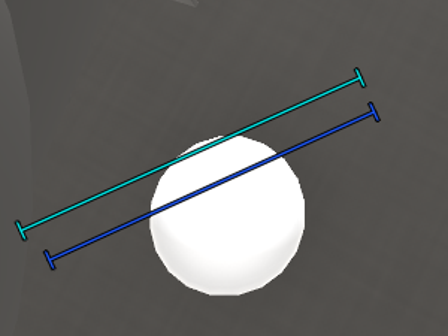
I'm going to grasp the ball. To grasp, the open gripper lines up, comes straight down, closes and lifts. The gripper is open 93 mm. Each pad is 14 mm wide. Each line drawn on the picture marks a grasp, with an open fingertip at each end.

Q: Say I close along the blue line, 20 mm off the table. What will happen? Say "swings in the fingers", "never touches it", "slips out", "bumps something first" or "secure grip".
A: secure grip
